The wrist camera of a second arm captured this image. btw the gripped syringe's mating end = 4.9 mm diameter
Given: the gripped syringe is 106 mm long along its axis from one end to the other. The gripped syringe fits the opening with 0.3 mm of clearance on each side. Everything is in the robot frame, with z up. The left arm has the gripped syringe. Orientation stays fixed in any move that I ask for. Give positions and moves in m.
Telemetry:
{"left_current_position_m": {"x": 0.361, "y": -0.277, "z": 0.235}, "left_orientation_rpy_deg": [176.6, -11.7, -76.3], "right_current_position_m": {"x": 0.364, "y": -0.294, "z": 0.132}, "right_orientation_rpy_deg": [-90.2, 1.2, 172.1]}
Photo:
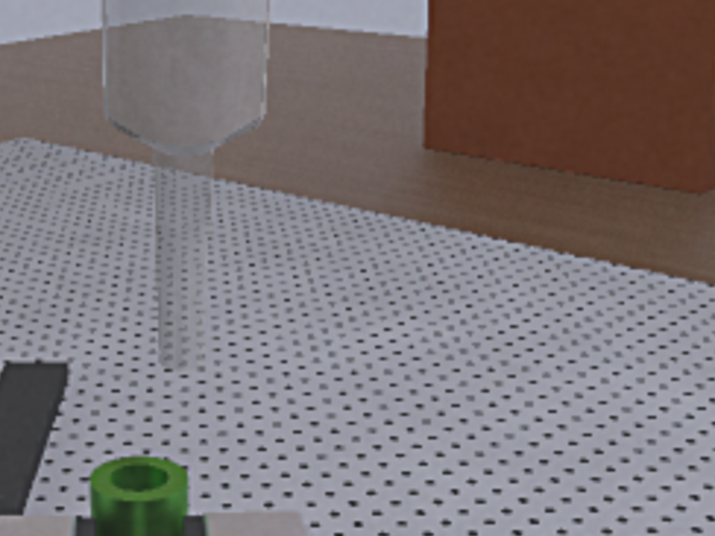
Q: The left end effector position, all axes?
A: {"x": 0.361, "y": -0.277, "z": 0.235}
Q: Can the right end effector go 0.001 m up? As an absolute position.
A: {"x": 0.364, "y": -0.294, "z": 0.133}
